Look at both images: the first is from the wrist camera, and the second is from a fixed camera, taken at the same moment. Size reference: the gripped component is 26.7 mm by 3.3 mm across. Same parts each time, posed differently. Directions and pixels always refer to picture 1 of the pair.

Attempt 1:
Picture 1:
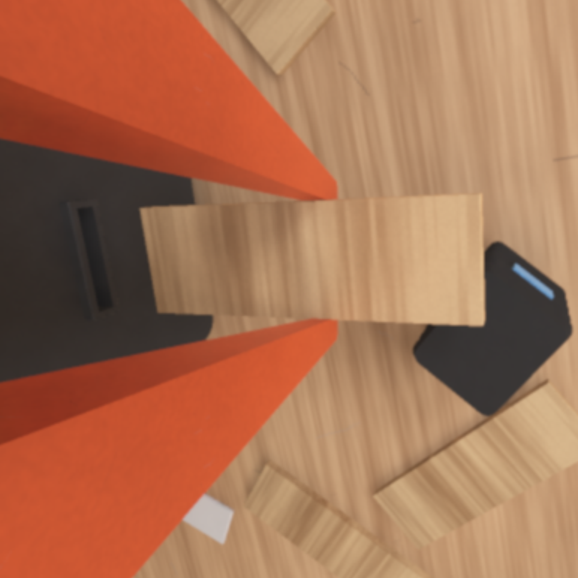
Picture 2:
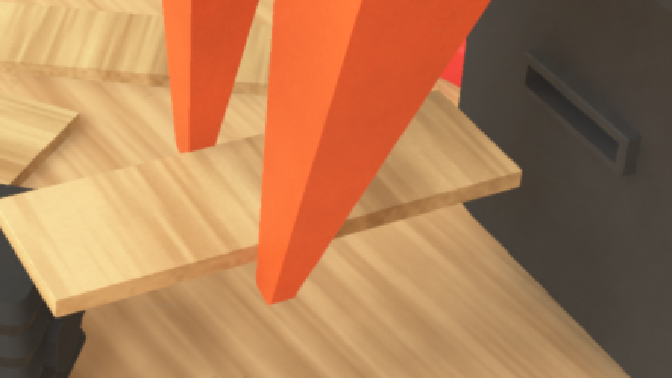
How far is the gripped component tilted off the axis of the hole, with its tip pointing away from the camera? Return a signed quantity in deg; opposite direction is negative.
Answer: 0
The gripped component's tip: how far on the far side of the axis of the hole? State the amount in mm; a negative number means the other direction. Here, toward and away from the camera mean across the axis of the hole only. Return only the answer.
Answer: 0.0
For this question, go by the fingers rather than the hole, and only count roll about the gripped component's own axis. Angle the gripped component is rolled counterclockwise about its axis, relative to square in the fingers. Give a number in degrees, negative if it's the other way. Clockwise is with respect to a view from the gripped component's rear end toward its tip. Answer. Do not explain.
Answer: 12
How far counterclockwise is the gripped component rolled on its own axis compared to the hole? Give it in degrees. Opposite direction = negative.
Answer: -1
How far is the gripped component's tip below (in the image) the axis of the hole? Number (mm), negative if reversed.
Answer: 0.2
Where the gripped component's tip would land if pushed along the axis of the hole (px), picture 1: [96, 260]
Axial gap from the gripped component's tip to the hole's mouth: 19.2 mm

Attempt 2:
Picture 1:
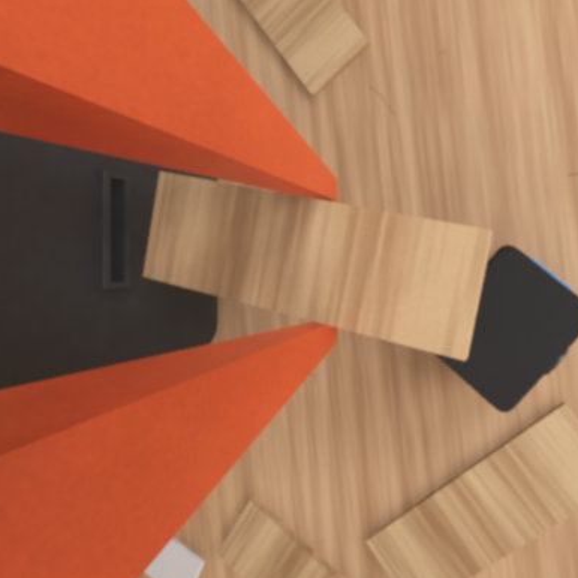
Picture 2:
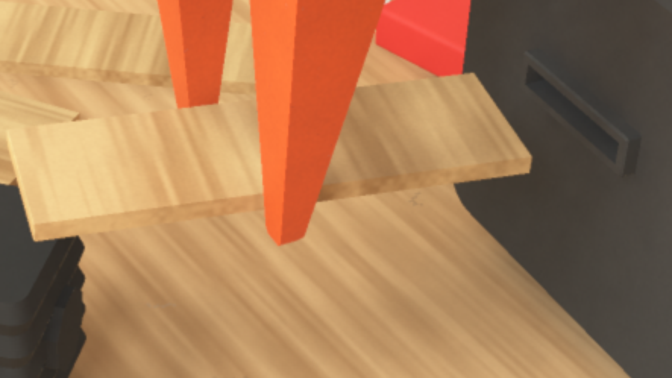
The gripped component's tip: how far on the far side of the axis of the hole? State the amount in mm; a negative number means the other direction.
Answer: -2.9
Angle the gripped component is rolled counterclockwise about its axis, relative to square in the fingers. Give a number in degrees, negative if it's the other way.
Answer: 0
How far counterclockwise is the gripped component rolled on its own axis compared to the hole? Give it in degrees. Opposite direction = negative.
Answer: 0
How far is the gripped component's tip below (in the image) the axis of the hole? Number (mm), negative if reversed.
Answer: -1.3
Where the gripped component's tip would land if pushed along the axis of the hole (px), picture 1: [108, 225]
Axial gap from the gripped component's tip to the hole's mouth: 15.7 mm

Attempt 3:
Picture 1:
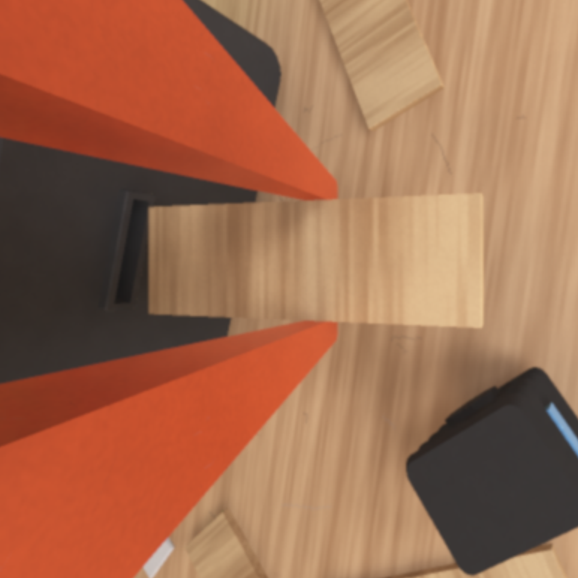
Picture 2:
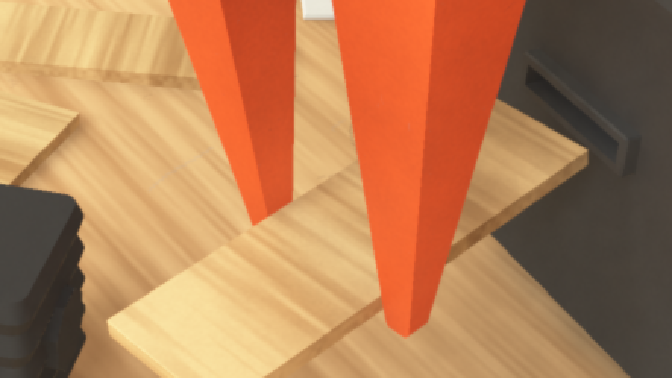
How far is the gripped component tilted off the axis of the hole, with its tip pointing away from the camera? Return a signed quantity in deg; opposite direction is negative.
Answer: -3
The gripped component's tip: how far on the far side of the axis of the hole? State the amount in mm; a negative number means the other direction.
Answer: 0.1
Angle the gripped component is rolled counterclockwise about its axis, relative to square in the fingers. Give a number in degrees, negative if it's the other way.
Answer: 0
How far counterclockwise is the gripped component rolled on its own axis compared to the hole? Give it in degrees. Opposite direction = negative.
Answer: 0
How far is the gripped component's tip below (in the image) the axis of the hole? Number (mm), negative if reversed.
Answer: 0.0
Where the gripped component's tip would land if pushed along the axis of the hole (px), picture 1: [132, 252]
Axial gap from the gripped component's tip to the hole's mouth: 8.6 mm
